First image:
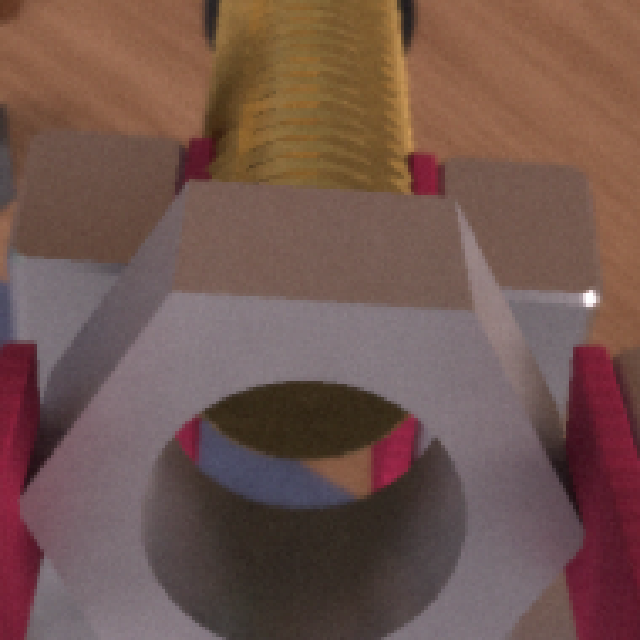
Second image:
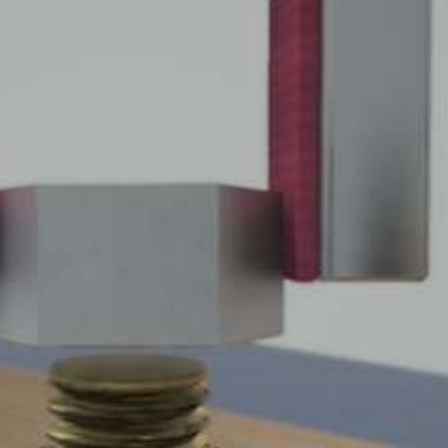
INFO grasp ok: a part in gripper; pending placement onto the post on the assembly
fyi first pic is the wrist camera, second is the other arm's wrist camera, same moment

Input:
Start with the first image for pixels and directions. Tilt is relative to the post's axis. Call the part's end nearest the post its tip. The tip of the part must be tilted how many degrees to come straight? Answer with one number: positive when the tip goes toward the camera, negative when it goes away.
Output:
+3°
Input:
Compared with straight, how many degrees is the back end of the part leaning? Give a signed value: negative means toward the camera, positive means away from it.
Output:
-3°
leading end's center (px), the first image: (305,386)
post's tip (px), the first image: (305,360)
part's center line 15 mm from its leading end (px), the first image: (304,504)
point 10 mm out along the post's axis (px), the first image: (304,438)
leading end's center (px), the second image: (128,336)
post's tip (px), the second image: (128,364)
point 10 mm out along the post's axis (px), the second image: (128,280)
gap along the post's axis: 3.4 mm
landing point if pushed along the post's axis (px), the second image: (128,364)
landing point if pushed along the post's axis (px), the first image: (305,360)
